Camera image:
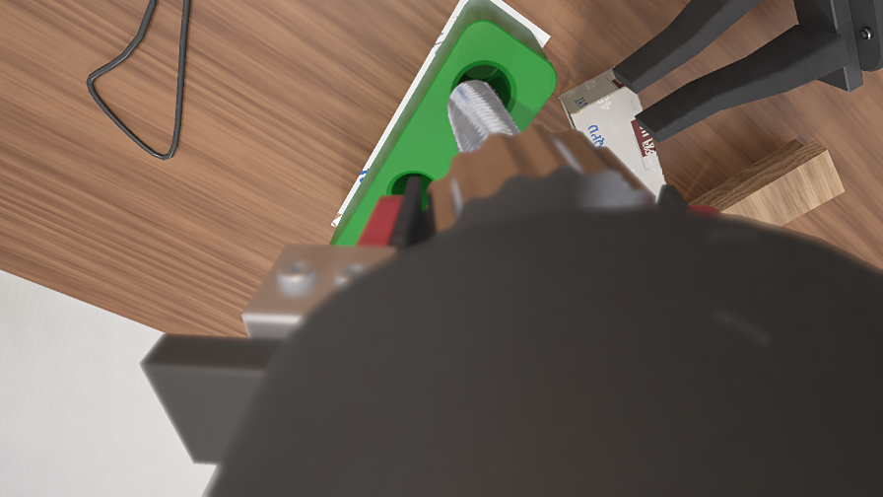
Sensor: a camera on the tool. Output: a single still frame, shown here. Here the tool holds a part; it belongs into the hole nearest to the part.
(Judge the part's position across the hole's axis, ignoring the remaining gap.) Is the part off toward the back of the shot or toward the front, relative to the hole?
Toward the back

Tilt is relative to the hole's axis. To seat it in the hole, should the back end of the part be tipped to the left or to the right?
left

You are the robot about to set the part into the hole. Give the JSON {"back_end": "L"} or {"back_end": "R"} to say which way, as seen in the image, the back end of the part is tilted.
{"back_end": "R"}

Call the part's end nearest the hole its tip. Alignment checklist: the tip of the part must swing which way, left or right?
right

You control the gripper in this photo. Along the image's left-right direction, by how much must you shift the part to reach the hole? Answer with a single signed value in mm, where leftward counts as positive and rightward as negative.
-4.2 mm
